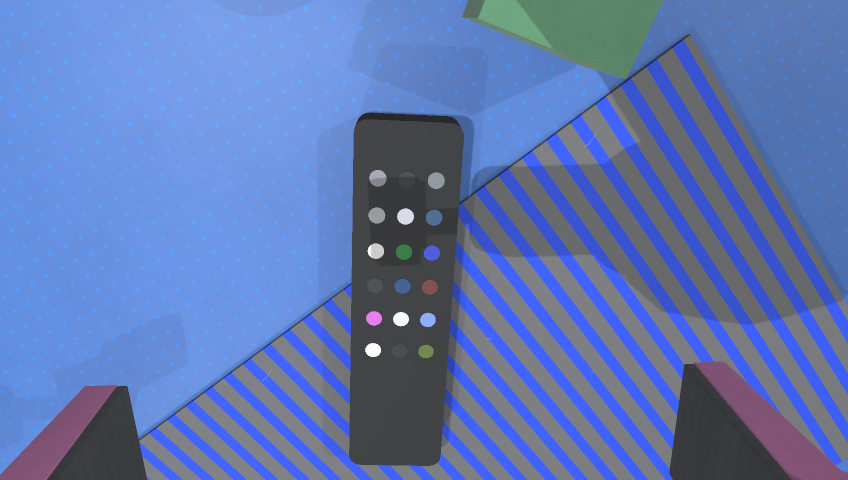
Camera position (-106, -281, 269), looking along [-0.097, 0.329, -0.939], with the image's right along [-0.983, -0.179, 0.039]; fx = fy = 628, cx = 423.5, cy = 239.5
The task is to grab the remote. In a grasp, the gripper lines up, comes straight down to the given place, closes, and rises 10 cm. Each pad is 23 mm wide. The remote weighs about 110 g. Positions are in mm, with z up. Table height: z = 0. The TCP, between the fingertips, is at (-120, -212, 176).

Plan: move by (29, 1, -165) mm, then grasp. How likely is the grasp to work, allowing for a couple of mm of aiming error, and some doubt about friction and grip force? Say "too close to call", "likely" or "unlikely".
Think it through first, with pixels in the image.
Open fingertips: (219, 181) and (446, 174)
Their height above the table: 11 mm
Way in: a finger hits the remote at (449, 204).
Answer: unlikely

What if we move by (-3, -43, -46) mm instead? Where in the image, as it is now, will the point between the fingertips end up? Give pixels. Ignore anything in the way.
(455, 144)

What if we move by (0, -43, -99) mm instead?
(429, 109)

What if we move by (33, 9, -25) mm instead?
(252, 375)

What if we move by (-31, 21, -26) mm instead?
(525, 452)
